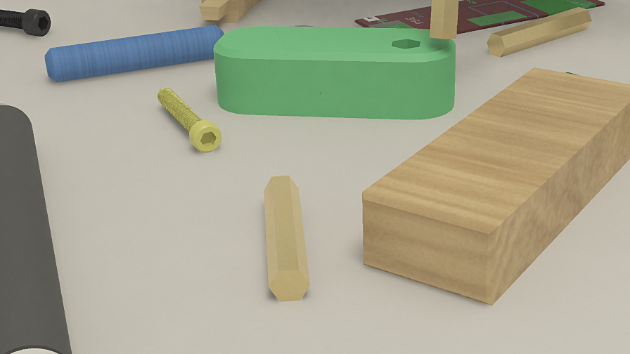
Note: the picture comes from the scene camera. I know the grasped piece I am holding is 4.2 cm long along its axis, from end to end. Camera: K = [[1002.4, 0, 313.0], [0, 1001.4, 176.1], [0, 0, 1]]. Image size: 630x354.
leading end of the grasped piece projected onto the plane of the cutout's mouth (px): [442, 48]
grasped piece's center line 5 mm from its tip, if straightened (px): [443, 19]
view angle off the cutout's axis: 71.5 deg
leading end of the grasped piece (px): [443, 37]

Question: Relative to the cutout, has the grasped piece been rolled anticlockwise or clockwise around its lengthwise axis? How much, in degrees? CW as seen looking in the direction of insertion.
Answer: 0.0 deg

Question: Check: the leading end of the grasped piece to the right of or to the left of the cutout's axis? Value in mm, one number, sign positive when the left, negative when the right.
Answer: -10.0

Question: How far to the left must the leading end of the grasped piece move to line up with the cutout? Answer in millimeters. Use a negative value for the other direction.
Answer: 10.0

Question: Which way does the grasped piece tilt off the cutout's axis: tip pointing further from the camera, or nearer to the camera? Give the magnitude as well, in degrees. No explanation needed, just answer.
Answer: nearer, 11.1 deg

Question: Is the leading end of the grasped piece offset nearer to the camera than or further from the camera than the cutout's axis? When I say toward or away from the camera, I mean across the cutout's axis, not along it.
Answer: nearer
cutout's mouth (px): [406, 43]
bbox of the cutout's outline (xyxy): [391, 39, 420, 48]
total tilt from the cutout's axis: 11.4 deg
